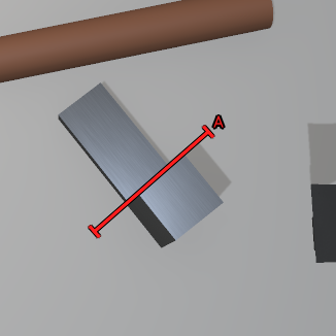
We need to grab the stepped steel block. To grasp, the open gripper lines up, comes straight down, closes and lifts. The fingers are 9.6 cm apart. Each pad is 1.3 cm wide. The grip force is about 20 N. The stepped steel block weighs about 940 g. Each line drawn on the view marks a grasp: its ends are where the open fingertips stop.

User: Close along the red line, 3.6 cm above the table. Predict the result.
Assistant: It's held firmly, and lifts cleanly.
